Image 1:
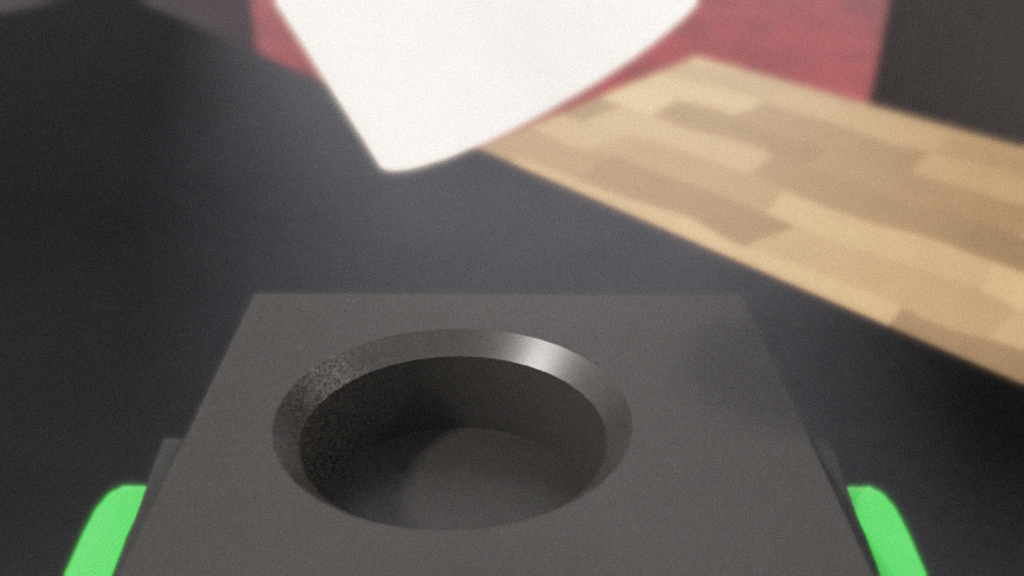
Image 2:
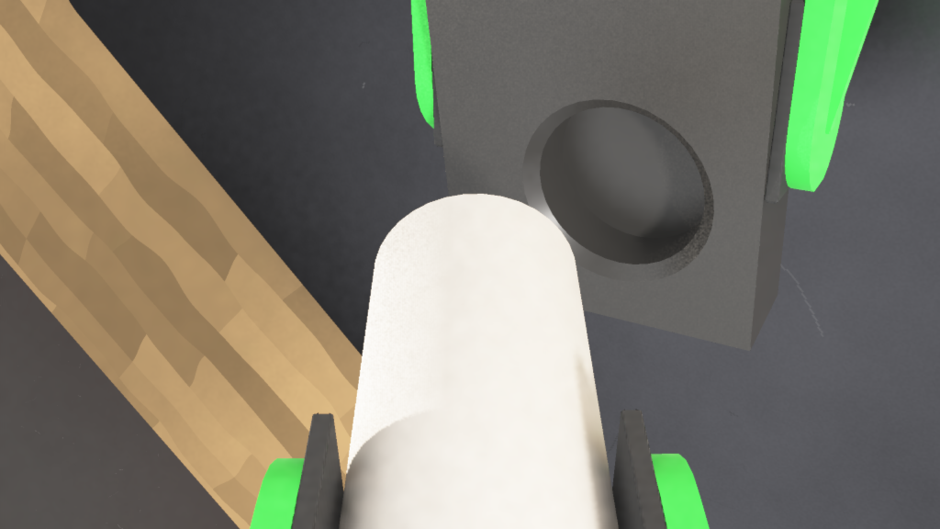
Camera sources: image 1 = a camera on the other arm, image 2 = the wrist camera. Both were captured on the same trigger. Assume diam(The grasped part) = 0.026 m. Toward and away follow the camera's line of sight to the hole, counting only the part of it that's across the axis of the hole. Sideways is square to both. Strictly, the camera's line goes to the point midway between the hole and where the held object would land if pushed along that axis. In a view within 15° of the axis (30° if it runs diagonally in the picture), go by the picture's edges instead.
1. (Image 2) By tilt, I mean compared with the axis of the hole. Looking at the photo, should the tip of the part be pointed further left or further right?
It should be pointed further right.

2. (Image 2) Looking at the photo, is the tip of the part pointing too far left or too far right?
It's pointing too far left.

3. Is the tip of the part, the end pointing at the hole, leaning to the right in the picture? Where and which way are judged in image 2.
No

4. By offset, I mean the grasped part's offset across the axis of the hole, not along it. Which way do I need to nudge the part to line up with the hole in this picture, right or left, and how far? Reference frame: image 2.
Right, 6.5 mm

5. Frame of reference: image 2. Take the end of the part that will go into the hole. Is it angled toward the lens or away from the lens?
Away from the lens
